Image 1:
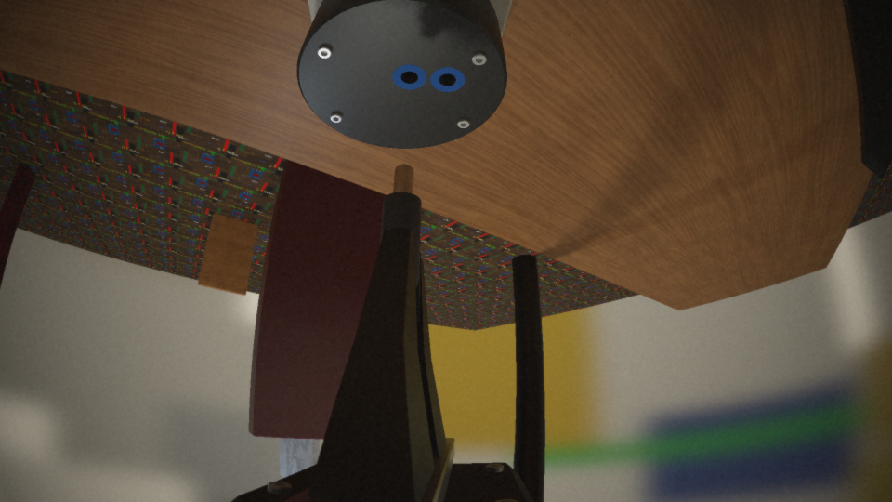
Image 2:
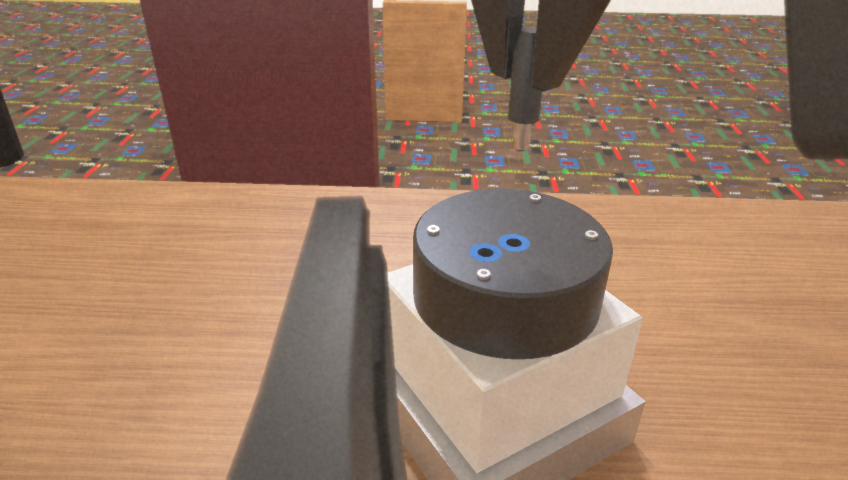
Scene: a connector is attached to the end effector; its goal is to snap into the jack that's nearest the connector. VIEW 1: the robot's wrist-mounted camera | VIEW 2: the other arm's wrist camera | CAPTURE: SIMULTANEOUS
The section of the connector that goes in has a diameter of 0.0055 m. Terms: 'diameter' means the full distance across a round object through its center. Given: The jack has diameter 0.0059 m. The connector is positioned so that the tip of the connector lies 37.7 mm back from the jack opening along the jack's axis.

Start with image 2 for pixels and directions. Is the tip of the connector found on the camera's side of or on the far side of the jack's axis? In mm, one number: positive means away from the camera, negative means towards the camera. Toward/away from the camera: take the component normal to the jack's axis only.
0.2
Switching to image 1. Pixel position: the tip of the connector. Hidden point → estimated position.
(404, 167)
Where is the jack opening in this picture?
(409, 77)
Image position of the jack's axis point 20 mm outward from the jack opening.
(405, 119)
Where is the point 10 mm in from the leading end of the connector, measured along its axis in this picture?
(402, 198)
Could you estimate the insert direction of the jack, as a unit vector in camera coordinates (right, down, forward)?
[0.00, -0.93, 0.37]
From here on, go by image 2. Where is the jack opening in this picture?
(514, 242)
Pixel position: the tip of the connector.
(520, 149)
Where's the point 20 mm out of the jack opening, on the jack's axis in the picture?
(518, 195)
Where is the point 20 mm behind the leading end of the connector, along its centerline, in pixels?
(526, 91)
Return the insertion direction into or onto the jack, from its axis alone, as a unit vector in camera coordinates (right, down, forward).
[-0.01, 0.84, 0.55]
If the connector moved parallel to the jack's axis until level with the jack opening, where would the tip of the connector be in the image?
(511, 242)
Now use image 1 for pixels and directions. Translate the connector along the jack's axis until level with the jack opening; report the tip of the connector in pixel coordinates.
(411, 79)
